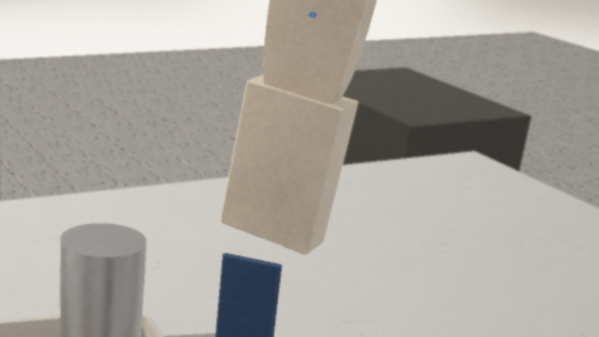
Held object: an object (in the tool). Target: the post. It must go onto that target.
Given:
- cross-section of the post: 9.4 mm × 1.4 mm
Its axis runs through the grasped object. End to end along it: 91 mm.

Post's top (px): (252, 260)
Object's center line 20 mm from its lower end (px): (300, 101)
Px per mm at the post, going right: 6.7
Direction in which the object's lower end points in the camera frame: [-0.13, 0.88, 0.46]
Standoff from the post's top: 6 mm
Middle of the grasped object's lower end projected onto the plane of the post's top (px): (266, 271)
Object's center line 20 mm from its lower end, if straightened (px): (285, 98)
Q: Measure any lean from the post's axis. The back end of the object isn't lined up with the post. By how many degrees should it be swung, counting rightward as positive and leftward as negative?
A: -6°
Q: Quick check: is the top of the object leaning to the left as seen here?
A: No.
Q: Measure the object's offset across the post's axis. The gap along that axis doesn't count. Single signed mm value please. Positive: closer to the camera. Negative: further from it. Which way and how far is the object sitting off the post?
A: 4
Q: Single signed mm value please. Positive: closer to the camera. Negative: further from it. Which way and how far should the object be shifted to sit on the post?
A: -4
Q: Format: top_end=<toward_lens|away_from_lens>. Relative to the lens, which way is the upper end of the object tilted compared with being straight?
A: top_end=toward_lens
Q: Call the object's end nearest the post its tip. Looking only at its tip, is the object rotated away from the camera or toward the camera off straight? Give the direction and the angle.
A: Away from the camera, 2°
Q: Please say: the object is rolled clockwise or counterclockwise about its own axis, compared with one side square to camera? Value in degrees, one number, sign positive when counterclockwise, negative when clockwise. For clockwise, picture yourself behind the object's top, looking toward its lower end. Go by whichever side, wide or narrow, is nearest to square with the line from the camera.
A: -21
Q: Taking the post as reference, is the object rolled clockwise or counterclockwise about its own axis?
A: Clockwise
